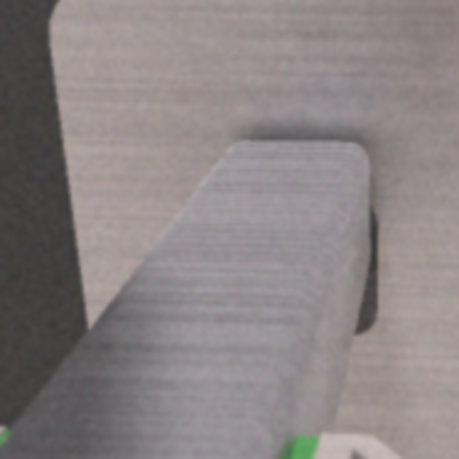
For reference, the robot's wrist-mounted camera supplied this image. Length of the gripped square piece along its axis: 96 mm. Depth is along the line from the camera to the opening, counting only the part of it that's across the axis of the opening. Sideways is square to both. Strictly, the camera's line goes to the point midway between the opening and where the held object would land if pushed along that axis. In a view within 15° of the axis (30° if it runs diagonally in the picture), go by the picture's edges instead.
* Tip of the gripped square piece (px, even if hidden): (300, 208)
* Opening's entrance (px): (301, 266)
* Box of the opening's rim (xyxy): [221, 191, 377, 337]
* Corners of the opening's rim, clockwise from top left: (221, 191), (377, 195), (377, 337), (230, 332)
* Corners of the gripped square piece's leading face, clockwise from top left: (231, 144), (363, 146), (365, 269), (240, 266)
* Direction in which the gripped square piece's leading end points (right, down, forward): [0.05, -0.42, 0.90]

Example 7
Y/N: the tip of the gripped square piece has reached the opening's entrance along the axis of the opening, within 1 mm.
No
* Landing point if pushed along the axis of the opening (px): (303, 201)
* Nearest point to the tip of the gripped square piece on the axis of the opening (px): (298, 275)
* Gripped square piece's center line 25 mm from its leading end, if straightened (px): (274, 270)

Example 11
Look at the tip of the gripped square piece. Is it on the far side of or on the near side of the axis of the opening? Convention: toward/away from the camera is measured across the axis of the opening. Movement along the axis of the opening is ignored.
Near side

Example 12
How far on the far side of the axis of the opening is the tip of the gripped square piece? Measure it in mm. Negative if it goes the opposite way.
-11

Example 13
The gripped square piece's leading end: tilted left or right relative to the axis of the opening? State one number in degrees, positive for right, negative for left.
0.5
